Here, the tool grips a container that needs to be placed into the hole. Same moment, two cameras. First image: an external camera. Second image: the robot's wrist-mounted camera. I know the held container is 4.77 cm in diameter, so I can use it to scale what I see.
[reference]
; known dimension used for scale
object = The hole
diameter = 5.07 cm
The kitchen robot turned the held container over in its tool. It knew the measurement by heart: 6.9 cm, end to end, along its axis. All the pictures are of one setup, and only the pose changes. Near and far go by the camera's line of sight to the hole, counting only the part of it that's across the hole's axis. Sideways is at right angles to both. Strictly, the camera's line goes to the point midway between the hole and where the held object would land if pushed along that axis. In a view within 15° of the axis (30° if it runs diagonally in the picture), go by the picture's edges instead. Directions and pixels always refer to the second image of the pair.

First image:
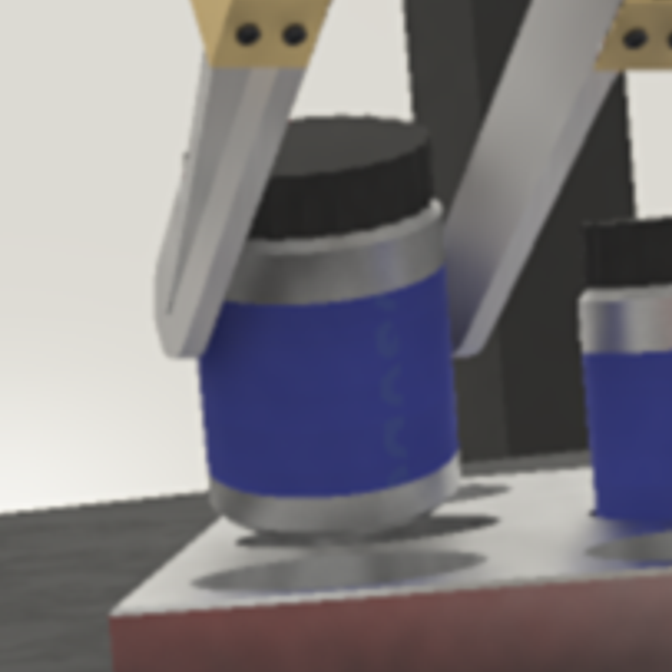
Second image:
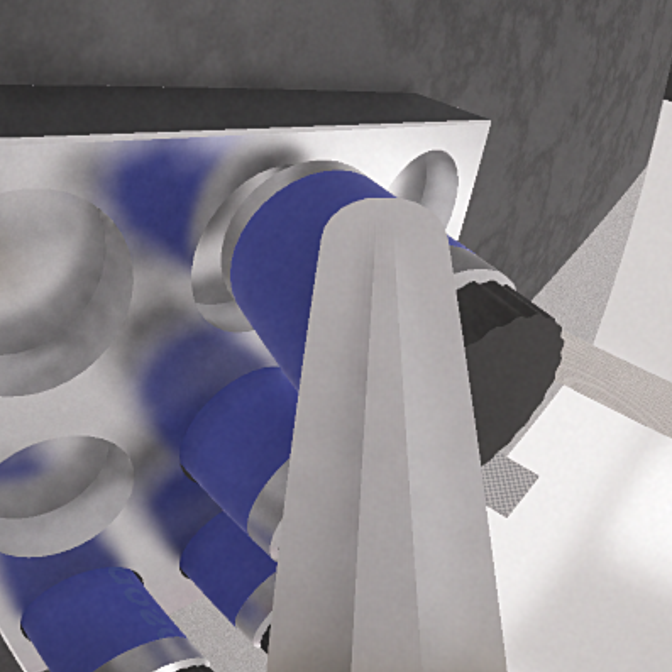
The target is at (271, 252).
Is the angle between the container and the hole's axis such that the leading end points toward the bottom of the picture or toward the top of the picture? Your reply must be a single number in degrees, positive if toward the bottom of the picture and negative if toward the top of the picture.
-10
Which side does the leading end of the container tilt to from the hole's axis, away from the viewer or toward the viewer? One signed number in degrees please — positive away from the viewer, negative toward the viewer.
11
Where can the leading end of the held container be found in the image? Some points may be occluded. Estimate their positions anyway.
(303, 240)
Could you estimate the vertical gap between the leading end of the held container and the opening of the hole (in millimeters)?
6.3 mm

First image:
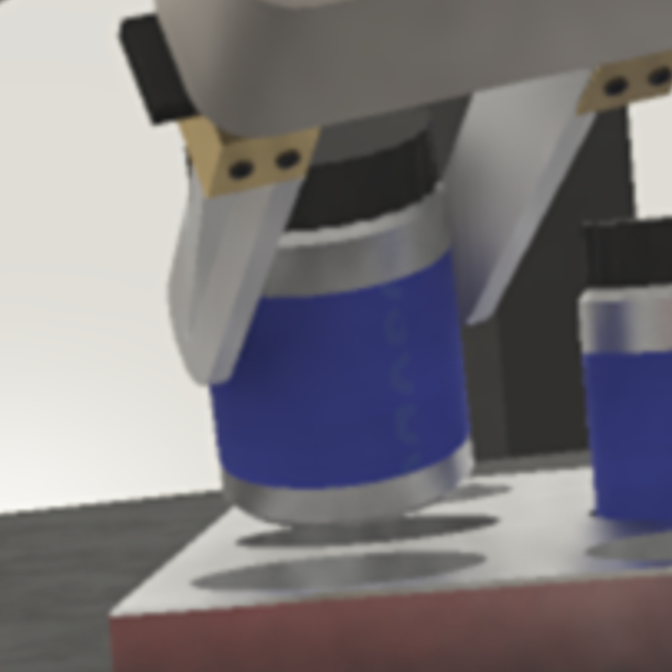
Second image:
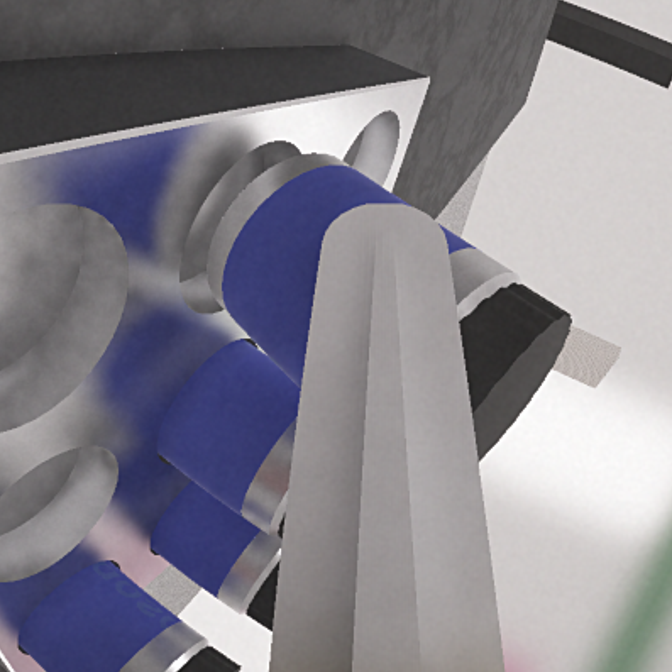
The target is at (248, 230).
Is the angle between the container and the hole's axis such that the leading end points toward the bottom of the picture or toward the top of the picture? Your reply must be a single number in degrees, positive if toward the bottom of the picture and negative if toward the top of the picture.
-9
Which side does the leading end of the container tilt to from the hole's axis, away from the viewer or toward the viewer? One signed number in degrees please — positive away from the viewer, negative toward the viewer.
14
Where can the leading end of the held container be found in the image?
(283, 234)
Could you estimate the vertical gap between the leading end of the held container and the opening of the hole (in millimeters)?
8.9 mm

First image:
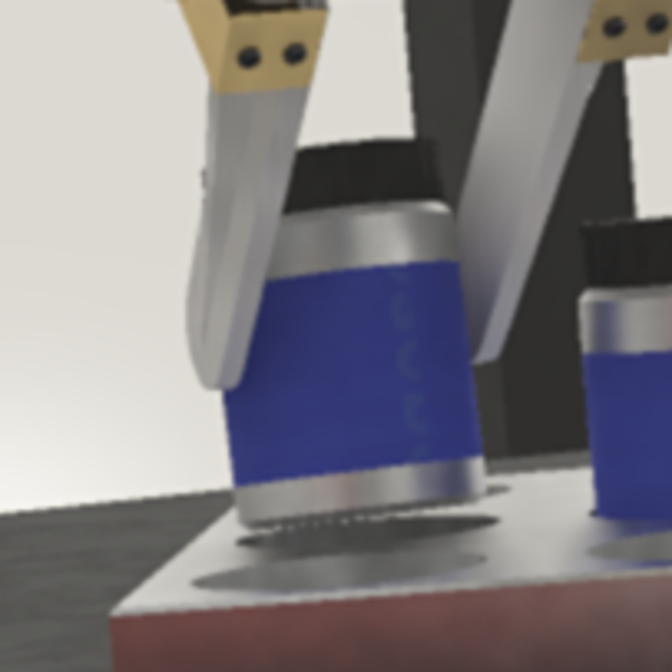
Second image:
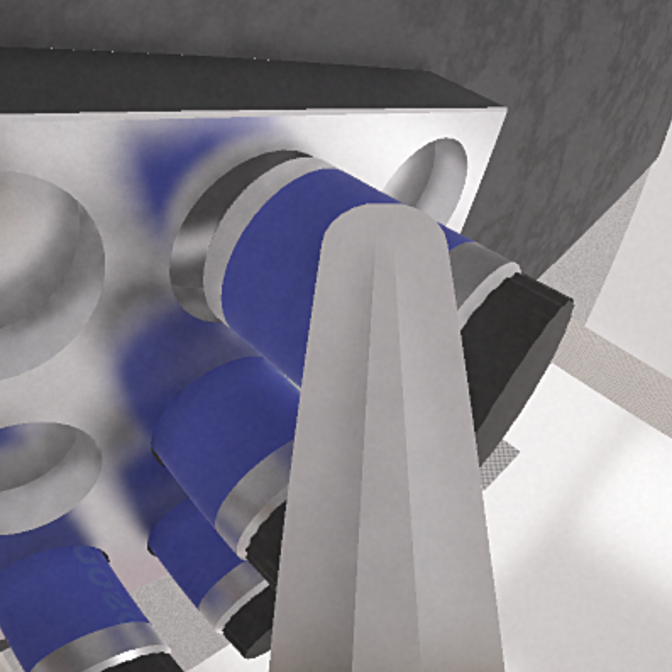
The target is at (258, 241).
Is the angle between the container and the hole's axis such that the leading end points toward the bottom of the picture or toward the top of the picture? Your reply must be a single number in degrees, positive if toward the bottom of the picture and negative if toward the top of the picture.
5
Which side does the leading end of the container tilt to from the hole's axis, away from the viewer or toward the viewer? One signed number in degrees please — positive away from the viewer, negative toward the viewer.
-2
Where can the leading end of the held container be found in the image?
(275, 241)
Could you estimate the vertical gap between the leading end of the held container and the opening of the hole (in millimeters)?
2.2 mm

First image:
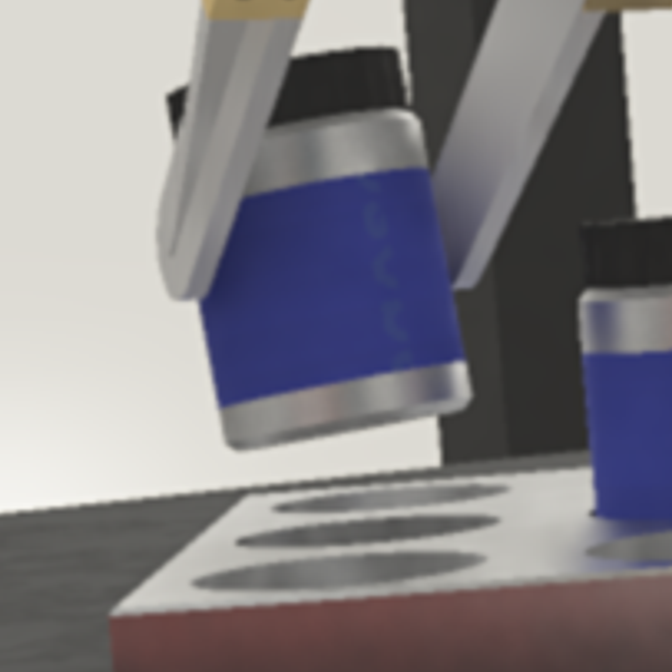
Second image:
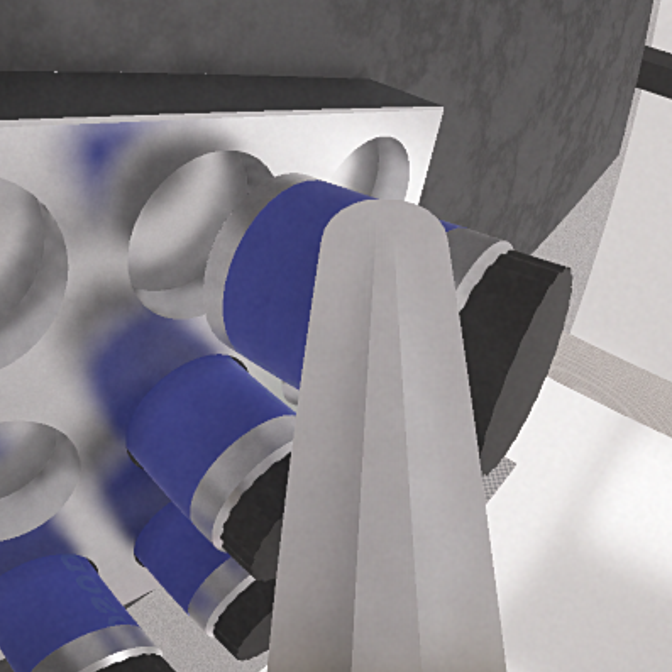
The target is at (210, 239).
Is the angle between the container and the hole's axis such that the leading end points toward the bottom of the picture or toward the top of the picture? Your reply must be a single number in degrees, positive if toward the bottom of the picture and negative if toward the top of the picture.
7
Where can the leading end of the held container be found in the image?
(270, 262)
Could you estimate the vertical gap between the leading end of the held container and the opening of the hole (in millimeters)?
18.8 mm

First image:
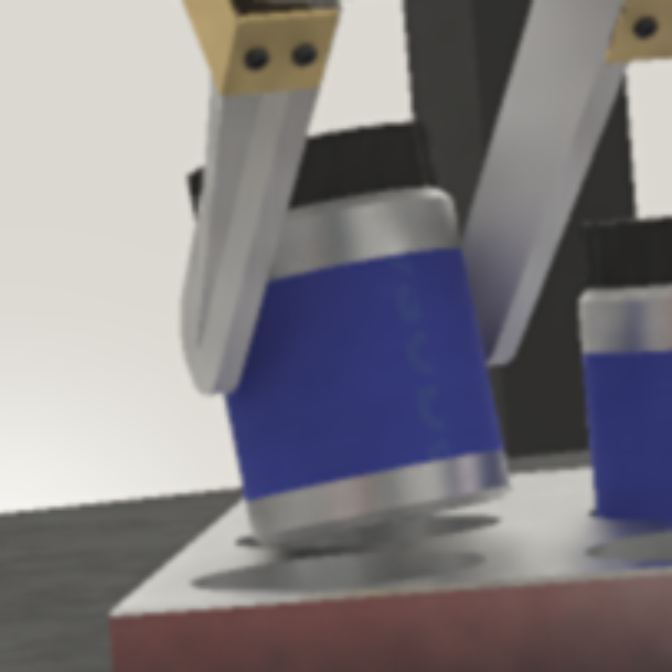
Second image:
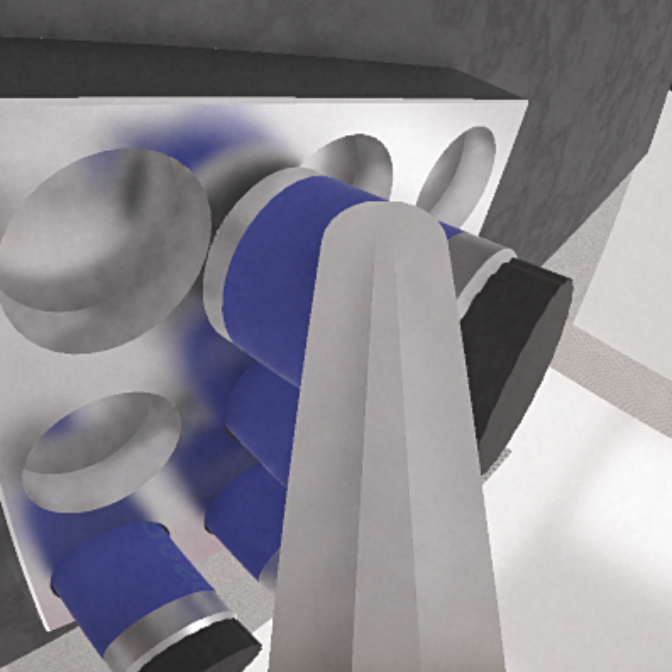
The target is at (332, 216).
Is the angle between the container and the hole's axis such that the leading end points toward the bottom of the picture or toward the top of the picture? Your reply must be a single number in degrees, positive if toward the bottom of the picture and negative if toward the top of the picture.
9
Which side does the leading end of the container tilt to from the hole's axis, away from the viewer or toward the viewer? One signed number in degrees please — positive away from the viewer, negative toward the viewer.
0
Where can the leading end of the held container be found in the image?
(271, 254)
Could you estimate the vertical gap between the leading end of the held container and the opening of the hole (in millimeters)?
3.5 mm

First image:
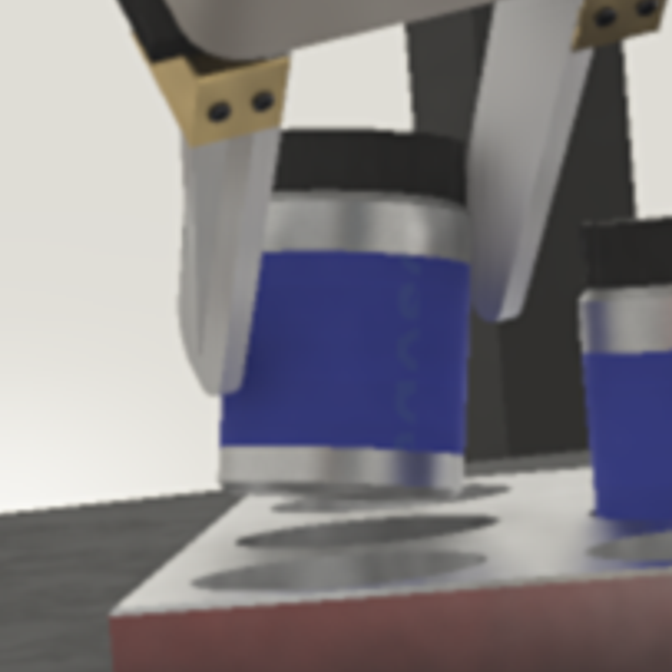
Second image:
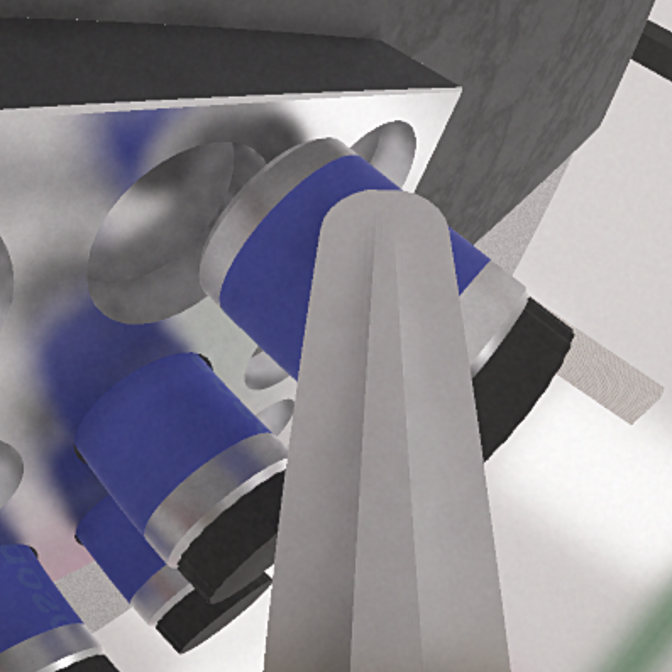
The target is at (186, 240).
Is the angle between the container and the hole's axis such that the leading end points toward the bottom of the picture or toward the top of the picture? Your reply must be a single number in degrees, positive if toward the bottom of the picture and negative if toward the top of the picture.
0
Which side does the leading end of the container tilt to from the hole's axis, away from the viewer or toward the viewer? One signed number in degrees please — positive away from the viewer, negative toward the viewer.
-9
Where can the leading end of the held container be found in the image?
(271, 214)
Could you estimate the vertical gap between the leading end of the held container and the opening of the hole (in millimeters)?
5.2 mm
